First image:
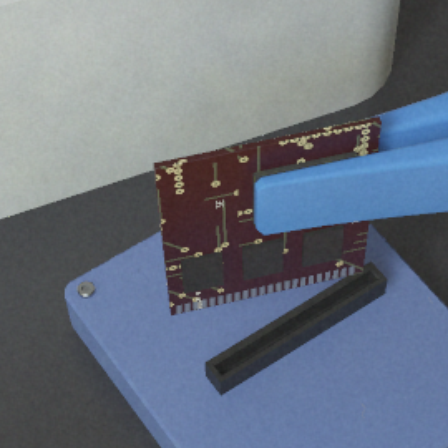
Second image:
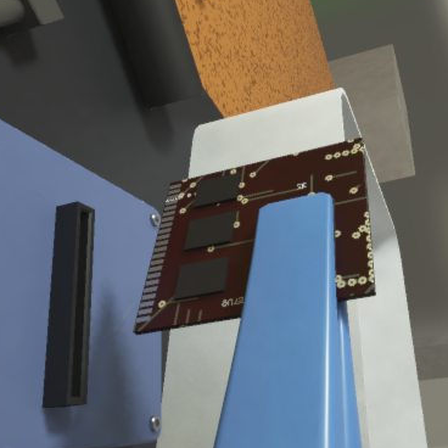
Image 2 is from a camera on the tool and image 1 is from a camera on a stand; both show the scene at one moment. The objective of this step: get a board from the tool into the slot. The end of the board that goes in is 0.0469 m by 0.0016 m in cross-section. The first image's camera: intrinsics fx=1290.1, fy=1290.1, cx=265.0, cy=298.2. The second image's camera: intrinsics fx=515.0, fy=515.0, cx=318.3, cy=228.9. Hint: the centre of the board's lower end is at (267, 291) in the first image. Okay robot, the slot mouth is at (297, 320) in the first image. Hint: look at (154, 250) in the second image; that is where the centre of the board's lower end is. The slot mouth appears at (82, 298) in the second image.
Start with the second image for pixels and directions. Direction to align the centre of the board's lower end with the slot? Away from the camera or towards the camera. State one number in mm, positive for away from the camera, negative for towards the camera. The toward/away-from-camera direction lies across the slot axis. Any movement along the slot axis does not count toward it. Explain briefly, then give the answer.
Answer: The second image: leading end at (154, 250), slot at (82, 298)
The first image: leading end at (267, 291), slot at (297, 320)
Let g be the gap along the axis, d the offset away from the second image's camera, and s the offset downward in the second image
s ≈ -8.3 mm
In the second image it looks 18.4 mm out along the axis: 0.78 g + 0.63 d + 0.02 s = 18.4
In the first image it looks -7.6 mm across the axis (right is positive): -0.85 d + 0.53 s = -7.6
Solving: g = 20.8 mm, d = 3.8 mm
So: -3.8
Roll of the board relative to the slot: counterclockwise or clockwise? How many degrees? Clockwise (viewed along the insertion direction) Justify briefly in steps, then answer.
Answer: Across its leading end, its midline runs from (134, 332) to (171, 186)
Matched to the slot, that would run from (154, 341) to (154, 170)
So it's rolled about 20° clockwise
So: 20° clockwise
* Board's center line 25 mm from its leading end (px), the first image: (267, 231)
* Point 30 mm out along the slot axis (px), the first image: (301, 253)
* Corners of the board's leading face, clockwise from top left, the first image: (171, 310), (359, 268), (361, 273), (173, 315)
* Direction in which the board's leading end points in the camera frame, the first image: [0.00, 0.53, 0.85]
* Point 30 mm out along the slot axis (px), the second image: (185, 278)
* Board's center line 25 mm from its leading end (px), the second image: (244, 232)
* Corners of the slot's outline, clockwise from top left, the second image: (82, 209), (90, 213), (82, 396), (72, 396)
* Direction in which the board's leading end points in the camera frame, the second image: [-0.95, 0.19, 0.23]
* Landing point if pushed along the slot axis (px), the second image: (85, 265)
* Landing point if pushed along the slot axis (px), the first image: (266, 336)
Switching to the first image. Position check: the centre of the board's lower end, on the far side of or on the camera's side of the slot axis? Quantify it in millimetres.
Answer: 4.9 mm to the camera's side
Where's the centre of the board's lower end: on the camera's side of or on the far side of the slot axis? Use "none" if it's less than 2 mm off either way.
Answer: Camera's side
